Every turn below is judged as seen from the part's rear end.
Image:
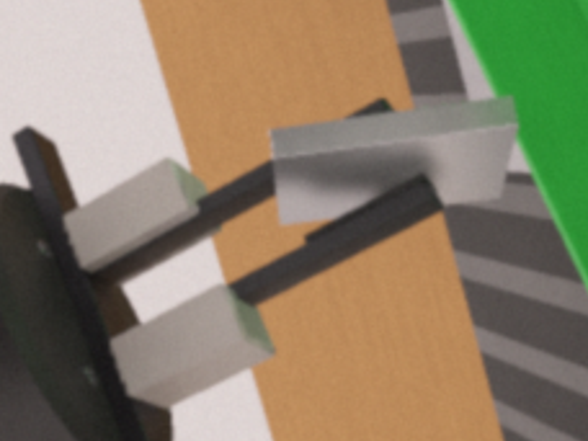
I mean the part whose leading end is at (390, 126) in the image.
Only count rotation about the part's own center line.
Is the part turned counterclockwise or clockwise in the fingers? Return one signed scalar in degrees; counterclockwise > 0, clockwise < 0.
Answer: 16

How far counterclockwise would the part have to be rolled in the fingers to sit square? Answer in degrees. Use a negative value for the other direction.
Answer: -16
